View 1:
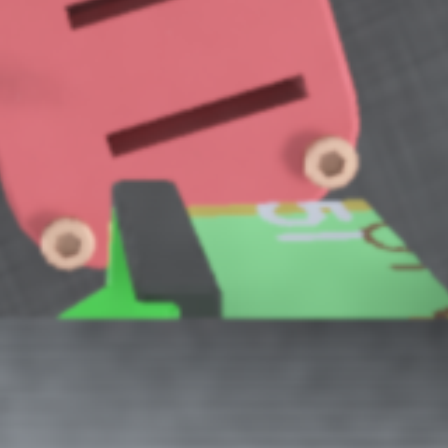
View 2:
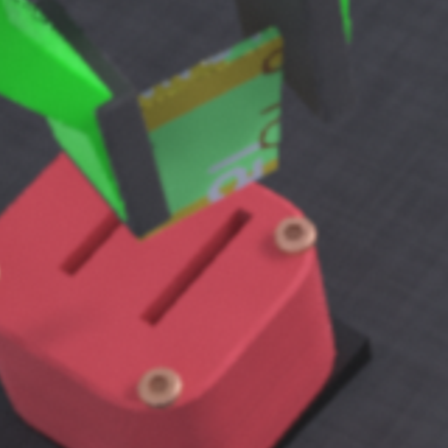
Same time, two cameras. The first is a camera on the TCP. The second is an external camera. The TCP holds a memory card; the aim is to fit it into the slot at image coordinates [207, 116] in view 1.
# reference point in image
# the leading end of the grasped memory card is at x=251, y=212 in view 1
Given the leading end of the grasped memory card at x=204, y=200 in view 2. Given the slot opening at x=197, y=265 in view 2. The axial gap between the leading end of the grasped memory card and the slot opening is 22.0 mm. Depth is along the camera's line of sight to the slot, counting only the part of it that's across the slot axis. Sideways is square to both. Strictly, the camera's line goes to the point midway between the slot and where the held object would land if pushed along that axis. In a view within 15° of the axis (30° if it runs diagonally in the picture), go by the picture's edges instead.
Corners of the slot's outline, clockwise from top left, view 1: x=104, y=134, x=302, y=72, x=310, y=97, x=112, y=158
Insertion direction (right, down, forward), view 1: [0.00, -0.13, 0.99]
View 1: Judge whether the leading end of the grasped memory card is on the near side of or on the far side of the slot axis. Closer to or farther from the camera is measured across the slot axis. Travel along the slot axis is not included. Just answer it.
Far side
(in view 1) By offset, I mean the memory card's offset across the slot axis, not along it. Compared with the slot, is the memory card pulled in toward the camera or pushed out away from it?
Pushed out
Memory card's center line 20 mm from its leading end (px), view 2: x=204, y=120
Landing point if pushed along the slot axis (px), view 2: x=226, y=283
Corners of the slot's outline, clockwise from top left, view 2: x=239, y=206, x=254, y=215, x=153, y=327, x=138, y=317
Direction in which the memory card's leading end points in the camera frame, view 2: [-0.12, 0.46, 0.88]
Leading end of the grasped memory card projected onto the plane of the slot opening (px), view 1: x=220, y=160
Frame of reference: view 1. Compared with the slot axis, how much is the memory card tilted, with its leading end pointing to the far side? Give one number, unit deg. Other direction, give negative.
-9
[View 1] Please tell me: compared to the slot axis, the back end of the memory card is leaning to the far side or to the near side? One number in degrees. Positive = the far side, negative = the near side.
9
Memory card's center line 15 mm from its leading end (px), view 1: x=294, y=276
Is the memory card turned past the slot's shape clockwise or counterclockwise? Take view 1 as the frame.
clockwise
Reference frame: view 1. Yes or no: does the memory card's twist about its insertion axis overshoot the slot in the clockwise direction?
Yes
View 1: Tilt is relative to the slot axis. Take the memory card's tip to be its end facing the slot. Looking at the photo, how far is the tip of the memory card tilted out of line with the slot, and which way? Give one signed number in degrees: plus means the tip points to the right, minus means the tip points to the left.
-2°
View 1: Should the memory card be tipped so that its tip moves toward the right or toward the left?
Its tip should move toward the right.
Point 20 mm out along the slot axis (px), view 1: x=232, y=156
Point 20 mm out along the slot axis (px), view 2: x=176, y=190
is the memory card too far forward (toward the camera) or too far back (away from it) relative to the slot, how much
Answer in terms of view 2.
too far forward, 5 mm
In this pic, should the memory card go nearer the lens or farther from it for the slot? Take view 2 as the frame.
Farther
